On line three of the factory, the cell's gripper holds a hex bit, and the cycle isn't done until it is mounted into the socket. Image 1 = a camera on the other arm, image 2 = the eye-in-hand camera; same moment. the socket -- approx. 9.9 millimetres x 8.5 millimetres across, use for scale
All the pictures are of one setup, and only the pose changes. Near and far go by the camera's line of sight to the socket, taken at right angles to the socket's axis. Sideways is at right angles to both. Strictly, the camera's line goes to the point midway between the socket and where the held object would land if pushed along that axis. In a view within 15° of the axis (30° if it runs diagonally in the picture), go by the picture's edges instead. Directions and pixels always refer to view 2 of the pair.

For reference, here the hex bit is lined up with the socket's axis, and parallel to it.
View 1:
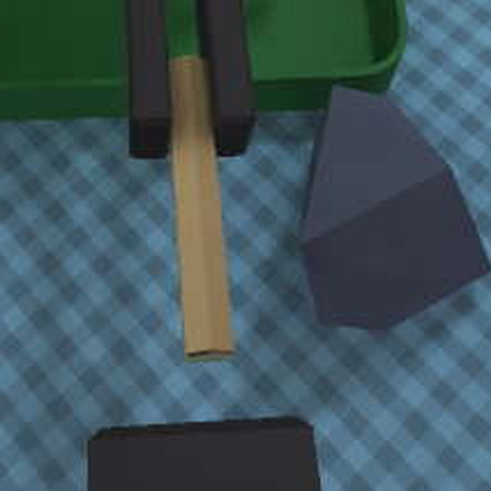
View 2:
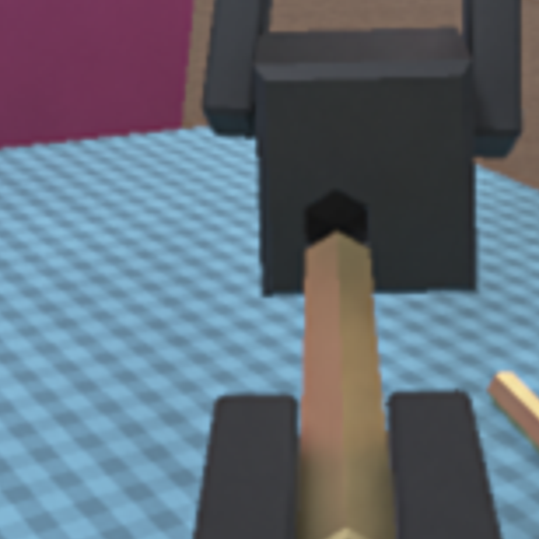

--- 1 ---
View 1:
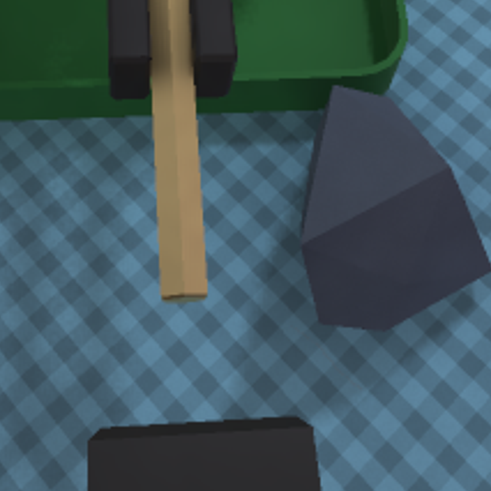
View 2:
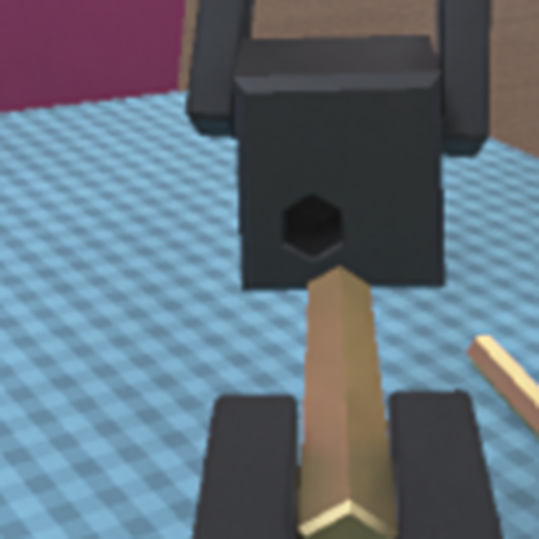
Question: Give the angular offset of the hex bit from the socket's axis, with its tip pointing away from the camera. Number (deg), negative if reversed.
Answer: 9

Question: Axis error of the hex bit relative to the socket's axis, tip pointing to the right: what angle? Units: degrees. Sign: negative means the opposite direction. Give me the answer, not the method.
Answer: 0
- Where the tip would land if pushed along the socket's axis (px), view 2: (336,223)
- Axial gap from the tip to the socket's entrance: 22.9 mm

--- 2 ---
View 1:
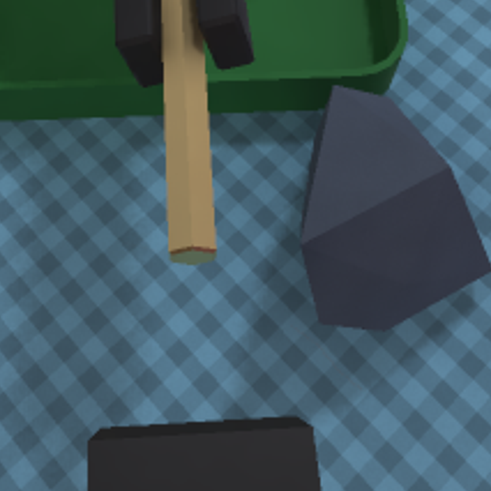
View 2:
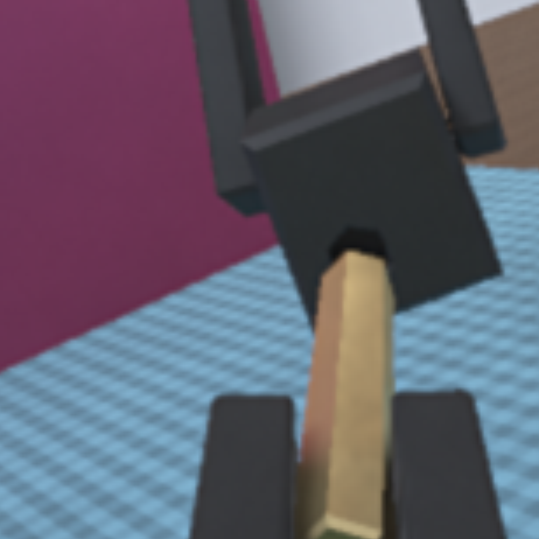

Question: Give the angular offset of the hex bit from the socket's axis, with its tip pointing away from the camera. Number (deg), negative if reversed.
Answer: 0

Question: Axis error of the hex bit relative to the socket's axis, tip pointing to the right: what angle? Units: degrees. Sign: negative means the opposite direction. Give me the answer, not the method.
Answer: 2
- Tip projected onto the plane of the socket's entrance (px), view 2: (357,212)
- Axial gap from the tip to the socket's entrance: 28.5 mm

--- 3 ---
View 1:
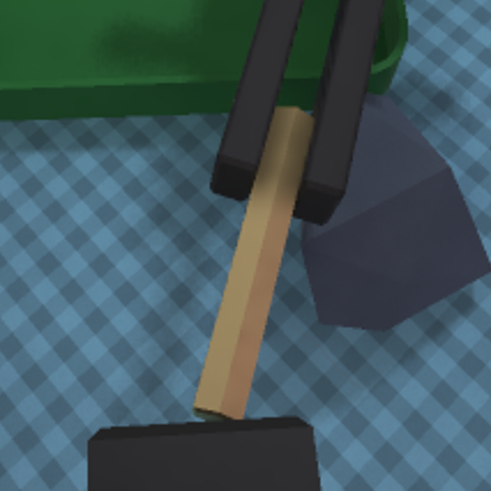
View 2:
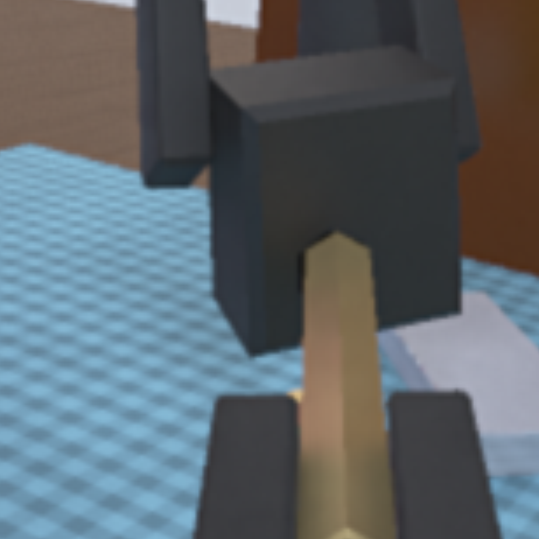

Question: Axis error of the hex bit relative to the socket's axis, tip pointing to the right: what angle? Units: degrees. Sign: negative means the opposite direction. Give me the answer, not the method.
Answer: 16
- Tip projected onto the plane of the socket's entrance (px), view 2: (331,258)
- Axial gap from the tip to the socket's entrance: 2.6 mm

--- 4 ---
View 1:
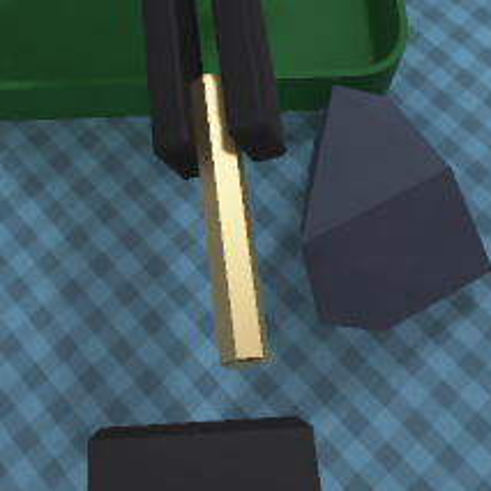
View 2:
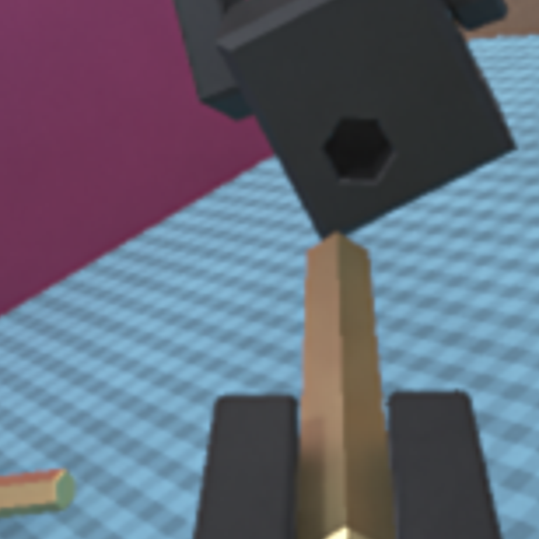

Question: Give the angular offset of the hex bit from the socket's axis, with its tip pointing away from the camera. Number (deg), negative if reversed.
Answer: 1

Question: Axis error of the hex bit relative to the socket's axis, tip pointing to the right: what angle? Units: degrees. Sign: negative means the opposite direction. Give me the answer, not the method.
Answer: -1
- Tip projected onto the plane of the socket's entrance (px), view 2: (338,224)
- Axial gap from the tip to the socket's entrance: 12.8 mm
